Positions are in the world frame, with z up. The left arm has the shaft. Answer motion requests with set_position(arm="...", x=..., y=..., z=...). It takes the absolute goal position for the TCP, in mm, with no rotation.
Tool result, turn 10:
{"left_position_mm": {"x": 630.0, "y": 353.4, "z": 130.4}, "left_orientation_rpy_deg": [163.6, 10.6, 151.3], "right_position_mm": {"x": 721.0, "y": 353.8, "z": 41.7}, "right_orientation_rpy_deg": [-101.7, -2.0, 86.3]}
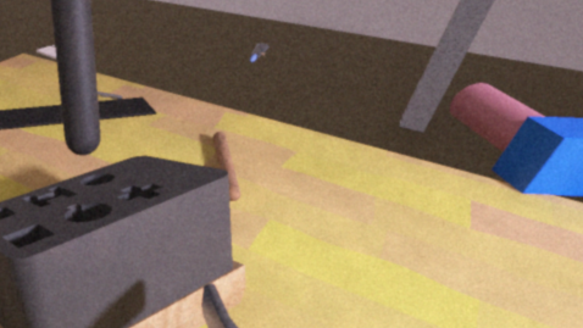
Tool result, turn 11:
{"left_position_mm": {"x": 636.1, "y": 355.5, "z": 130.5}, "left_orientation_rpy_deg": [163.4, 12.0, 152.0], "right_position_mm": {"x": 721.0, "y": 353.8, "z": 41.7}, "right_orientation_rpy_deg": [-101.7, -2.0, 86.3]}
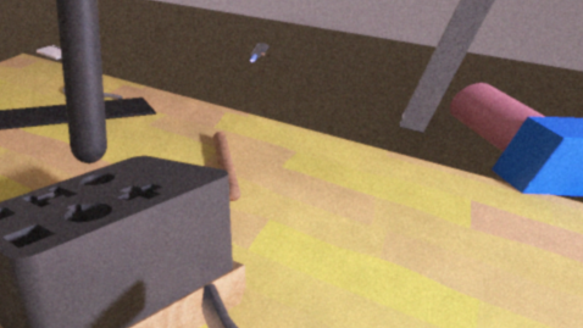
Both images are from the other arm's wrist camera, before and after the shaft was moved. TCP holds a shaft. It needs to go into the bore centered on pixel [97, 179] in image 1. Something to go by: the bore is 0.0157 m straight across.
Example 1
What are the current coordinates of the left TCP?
{"x": 636.1, "y": 355.5, "z": 130.5}
